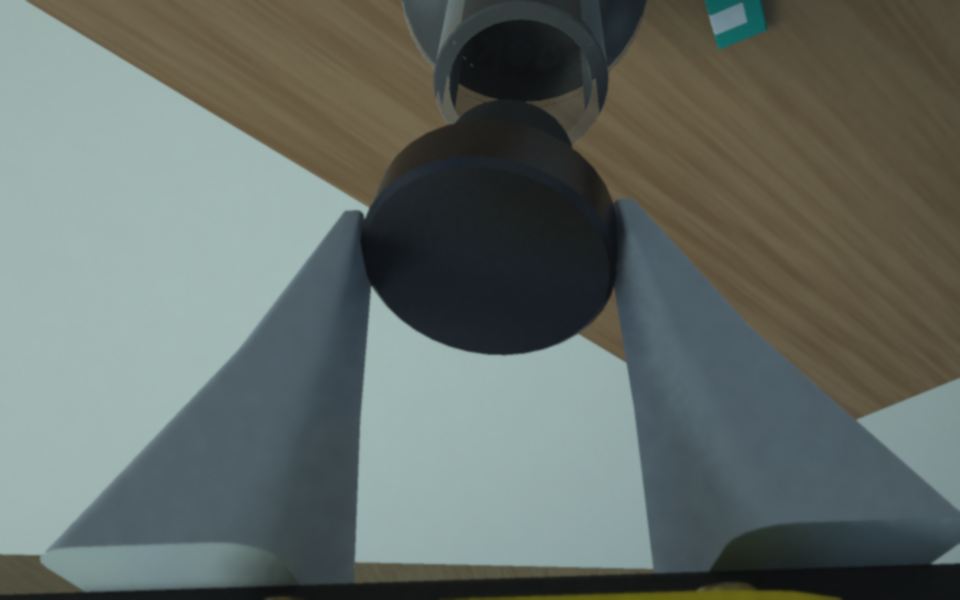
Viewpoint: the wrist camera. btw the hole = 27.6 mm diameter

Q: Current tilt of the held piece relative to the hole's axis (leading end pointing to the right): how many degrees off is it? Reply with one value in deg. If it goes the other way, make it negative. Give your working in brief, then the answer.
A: Leading end at [508, 159]
30 mm back along its center line: [485, 269]
If it were straight, that would be at [502, 280]
The difference has a component of 17.2 px to the left
At about 6.76 px/mm, that's 17.2 / 6.76 = 2.5 mm
Its rear end leans asin(2.5 / 30) = 5° that way, so its leading end points to the right
=> 5

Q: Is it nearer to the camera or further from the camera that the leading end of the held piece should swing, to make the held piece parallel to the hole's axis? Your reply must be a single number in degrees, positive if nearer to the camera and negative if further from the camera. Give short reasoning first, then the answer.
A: If it were straight, the held piece would be seen about 36° from end-on
It's seen about 32° from end-on
Its rear end leans 36 - 32 = 4° nearer to the camera, so its leading end points further from the camera
=> 4

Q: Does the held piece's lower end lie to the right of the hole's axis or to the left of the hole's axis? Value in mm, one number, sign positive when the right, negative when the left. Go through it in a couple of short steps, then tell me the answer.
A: Leading end at [508, 159], hole at [520, 89]
Gap along the axis ≈ 18.8 mm
Pushed straight in, it lands at [511, 102]
Its miss has a component of 7.9 px to the left
Scale that way ≈ 5.12 px/mm
Offset = 7.9 / 5.12 = 1.5 mm
=> -1.5

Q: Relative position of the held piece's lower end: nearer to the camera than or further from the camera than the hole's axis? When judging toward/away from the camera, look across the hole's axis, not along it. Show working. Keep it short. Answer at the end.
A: Leading end at [508, 159], hole at [520, 89]
Gap along the axis ≈ 18.8 mm
Pushed straight in, it lands at [511, 102]
Its miss has a component of 13.4 px further from the camera
Scale that way ≈ 4.58 px/mm
Offset = 13.4 / 4.58 = 2.9 mm
=> Further

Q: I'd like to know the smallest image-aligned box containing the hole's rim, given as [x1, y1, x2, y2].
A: [449, 19, 591, 148]

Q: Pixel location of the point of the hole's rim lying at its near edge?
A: [523, 19]

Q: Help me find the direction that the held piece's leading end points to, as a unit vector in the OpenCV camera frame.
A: [0.14, -0.69, 0.71]
